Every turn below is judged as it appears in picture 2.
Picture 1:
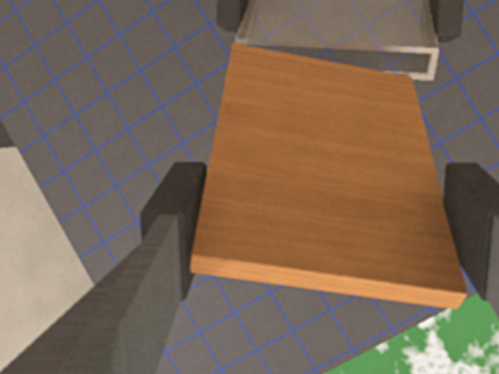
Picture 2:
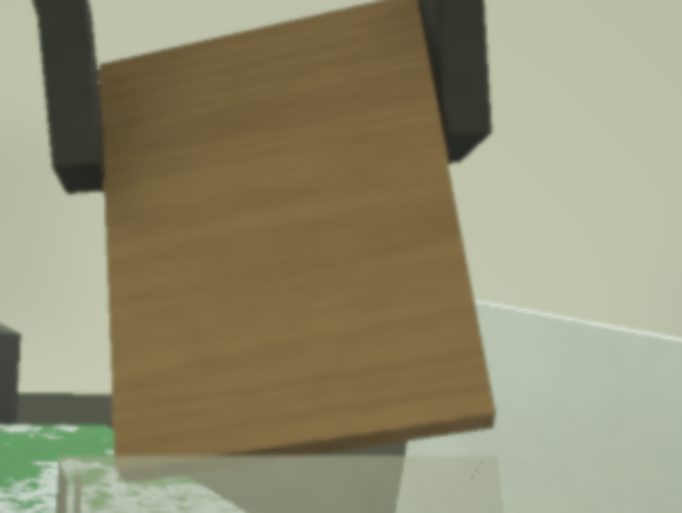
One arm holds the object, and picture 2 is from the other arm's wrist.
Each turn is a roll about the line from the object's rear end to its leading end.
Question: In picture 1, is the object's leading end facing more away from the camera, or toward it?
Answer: away
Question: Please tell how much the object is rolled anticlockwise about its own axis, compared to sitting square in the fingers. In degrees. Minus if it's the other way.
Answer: 11.6
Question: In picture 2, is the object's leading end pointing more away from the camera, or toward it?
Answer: toward
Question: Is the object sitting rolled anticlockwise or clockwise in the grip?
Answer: anticlockwise
